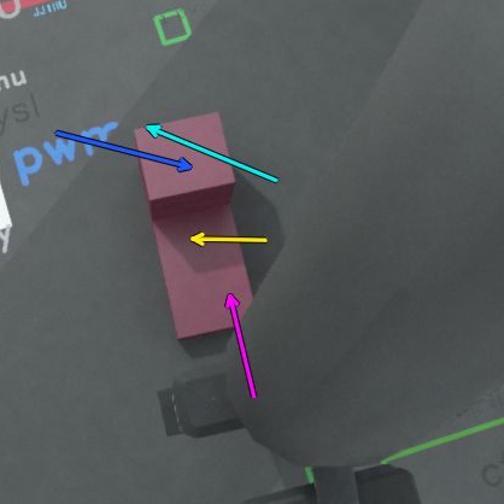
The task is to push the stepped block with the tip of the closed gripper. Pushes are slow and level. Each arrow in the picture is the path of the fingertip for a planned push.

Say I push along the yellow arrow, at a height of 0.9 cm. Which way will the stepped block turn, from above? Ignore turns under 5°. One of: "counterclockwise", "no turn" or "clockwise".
clockwise
